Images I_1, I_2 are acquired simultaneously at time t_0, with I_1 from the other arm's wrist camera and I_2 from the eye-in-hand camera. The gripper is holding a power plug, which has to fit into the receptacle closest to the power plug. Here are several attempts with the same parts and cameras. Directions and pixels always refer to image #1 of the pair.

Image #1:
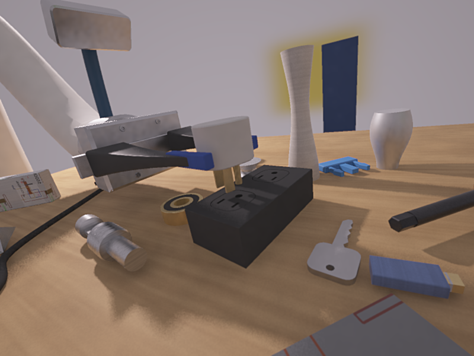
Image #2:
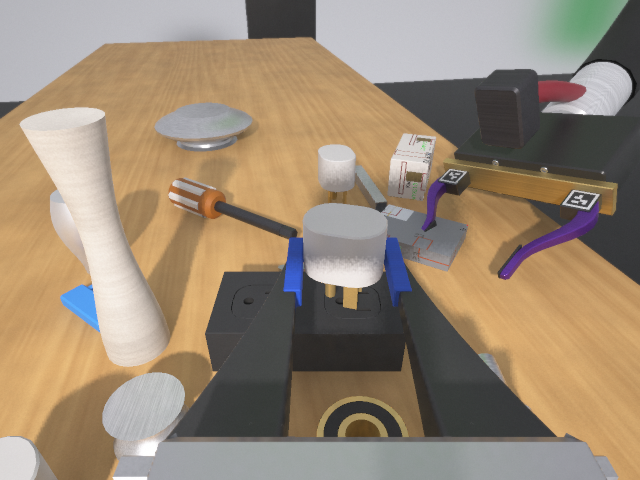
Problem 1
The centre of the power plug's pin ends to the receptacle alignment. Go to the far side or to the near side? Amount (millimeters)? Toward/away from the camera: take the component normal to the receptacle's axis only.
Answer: near side, 7 mm
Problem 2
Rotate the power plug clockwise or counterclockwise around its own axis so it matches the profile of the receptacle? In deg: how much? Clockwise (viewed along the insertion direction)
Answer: counterclockwise, 15°
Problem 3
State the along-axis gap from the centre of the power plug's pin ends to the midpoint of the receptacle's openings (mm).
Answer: 6 mm

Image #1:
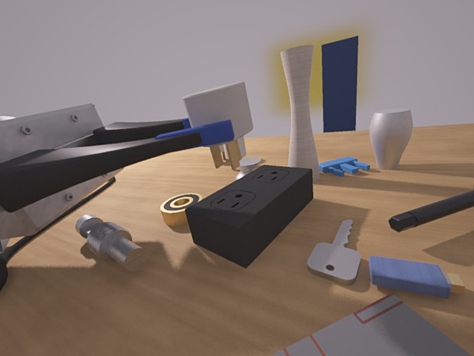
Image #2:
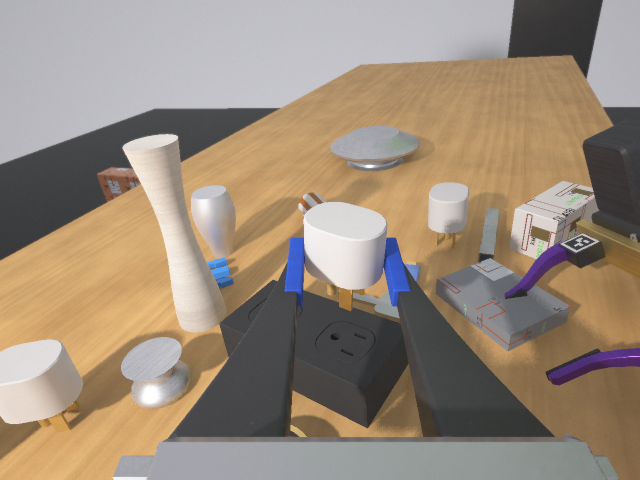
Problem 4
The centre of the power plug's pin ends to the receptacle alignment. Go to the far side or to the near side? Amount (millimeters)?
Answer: far side, 1 mm
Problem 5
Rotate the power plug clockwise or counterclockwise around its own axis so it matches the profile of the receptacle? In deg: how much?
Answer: clockwise, 3°
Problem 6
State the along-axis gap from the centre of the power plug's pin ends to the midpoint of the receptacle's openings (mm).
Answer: 24 mm
